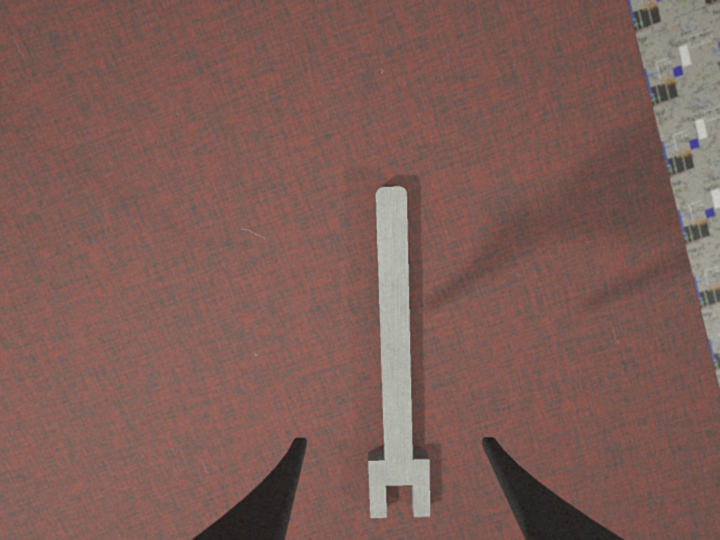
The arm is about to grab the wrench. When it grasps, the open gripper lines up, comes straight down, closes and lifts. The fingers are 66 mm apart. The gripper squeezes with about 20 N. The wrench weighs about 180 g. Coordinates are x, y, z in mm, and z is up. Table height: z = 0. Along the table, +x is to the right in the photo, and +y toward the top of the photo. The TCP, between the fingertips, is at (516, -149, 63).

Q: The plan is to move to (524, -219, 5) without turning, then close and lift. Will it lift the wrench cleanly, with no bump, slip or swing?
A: Yes.

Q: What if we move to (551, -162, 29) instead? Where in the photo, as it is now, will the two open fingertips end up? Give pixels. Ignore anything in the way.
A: (393, 428) and (537, 428)

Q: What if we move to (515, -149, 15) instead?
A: (319, 388) and (455, 387)

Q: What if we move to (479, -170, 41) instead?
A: (230, 458) and (381, 458)

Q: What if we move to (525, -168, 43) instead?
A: (336, 459) and (490, 459)

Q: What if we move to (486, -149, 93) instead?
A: (198, 493) and (409, 493)

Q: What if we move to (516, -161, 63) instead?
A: (307, 472) and (480, 472)
